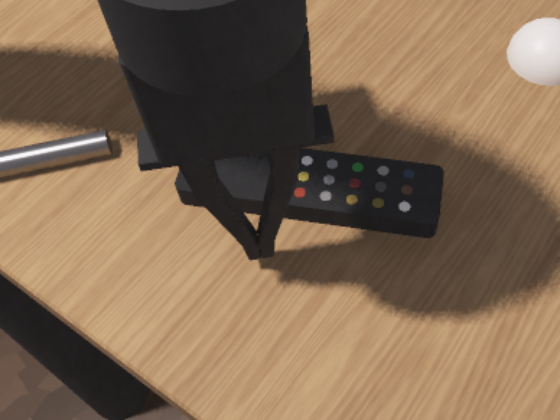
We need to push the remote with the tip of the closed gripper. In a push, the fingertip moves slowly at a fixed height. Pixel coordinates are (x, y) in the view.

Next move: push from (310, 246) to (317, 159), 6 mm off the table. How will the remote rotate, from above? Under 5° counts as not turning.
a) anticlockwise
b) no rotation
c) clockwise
a
